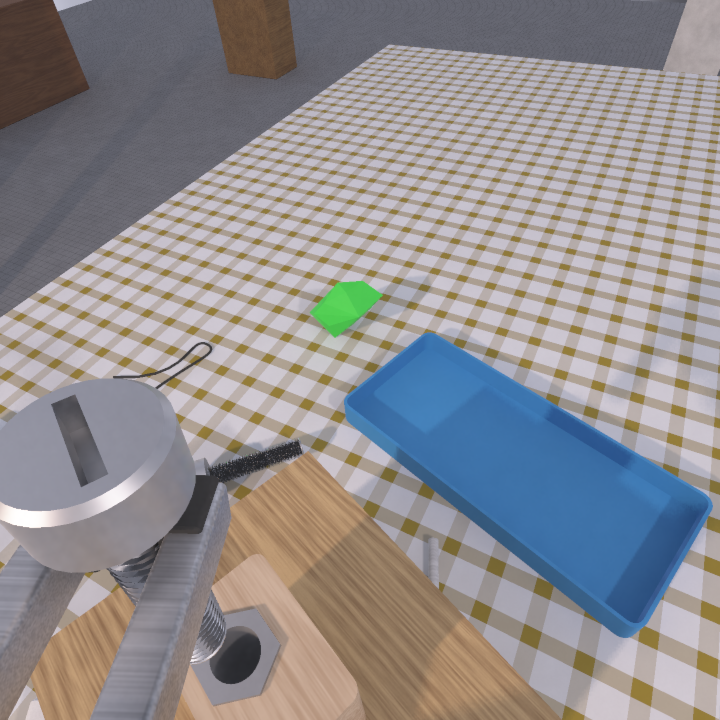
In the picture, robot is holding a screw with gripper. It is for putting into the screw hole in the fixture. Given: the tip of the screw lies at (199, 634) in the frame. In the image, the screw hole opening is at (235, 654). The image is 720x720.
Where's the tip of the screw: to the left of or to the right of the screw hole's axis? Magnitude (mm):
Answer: 4 mm left

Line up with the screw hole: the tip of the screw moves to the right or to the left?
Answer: Right

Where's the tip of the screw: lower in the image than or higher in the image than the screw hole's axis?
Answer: Lower

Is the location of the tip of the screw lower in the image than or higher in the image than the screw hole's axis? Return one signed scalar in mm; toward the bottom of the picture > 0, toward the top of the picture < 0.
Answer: 1

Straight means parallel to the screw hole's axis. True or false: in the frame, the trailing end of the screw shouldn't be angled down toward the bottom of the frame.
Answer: False

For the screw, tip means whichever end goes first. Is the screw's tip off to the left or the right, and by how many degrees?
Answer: The left, 2.6°

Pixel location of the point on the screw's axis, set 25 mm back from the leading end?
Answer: (176, 597)

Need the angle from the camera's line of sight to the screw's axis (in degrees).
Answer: 24.7

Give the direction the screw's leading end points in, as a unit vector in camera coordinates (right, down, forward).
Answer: [0.01, 0.74, 0.68]

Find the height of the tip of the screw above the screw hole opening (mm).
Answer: 26

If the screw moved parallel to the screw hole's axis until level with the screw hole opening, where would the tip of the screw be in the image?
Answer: (222, 657)

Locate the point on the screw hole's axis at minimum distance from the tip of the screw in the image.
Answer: (213, 630)

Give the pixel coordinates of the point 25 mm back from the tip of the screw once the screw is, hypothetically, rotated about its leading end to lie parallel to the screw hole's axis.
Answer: (169, 606)
